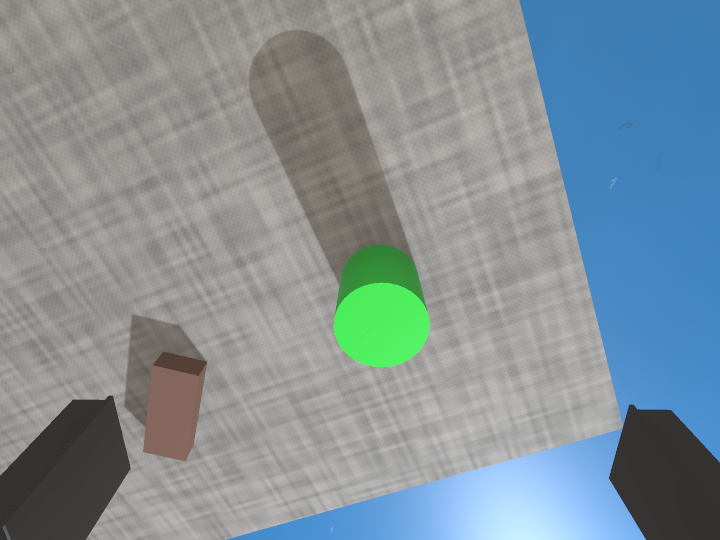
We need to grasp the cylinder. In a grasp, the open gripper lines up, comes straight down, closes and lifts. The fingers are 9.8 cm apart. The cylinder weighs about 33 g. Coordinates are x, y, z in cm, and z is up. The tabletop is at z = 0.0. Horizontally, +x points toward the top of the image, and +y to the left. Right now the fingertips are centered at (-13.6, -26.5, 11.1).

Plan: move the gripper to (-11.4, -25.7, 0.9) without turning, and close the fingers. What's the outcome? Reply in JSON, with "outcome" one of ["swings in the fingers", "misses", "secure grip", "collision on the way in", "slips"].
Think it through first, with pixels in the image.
Open fingertips: (224, 202) and (476, 204)
Their height above the table: 0.9 cm
Way in: clear.
Between the pads: nothing. They close 1.1 cm to the side of it.
Answer: {"outcome": "misses"}

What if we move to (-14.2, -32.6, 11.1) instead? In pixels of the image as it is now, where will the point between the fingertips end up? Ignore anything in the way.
(676, 466)

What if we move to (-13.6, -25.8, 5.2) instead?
(348, 303)

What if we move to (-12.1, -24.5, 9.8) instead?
(276, 335)
